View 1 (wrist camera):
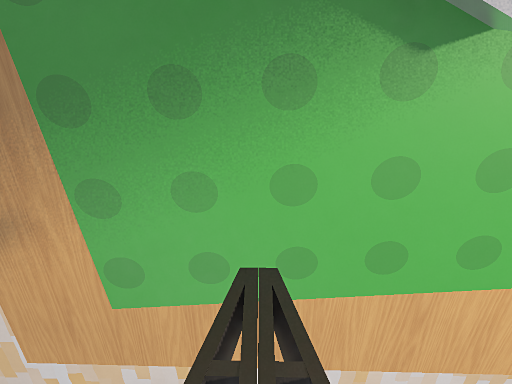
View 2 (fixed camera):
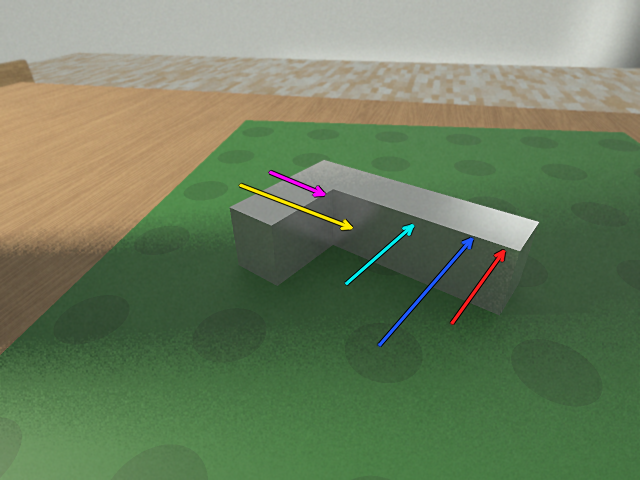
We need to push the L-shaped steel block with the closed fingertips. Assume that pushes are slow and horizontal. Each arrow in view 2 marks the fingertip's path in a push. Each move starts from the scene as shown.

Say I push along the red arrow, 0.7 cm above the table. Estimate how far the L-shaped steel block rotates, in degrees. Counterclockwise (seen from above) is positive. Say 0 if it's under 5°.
30

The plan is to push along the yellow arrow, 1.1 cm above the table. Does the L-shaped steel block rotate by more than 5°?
No

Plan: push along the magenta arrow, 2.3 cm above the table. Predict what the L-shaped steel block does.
It slides along with almost no turn.
